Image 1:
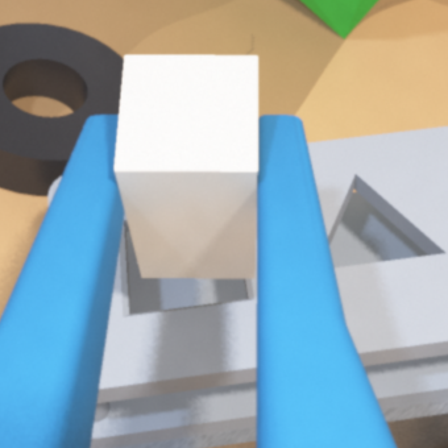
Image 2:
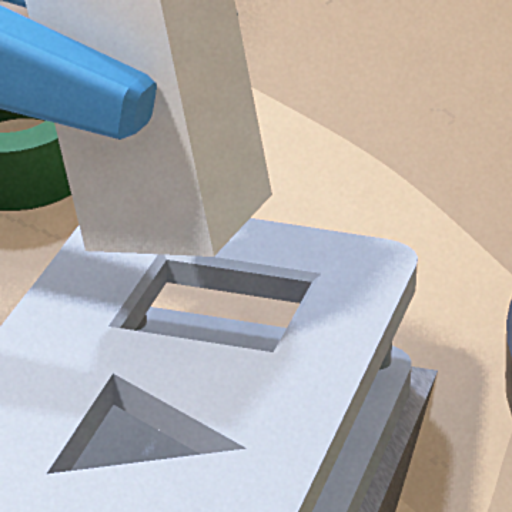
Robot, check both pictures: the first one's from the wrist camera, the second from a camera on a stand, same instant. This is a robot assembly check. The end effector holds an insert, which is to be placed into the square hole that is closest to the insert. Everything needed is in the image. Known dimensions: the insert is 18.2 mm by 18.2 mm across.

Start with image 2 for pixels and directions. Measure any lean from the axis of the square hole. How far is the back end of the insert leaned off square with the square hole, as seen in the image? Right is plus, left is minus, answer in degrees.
-11°
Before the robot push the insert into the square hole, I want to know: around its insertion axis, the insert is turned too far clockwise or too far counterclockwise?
Too far clockwise
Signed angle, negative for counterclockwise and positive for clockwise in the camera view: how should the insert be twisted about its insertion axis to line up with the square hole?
-8°
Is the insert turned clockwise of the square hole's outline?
Yes.
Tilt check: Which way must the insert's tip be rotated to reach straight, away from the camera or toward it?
The tip must be rotated 3° away from the camera.
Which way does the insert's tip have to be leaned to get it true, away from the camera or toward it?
Away
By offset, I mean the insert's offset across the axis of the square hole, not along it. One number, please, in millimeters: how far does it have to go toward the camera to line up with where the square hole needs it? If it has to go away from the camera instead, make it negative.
-2 mm
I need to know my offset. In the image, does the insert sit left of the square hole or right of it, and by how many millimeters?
Left of it, 5 mm
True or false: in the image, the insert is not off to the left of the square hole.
False
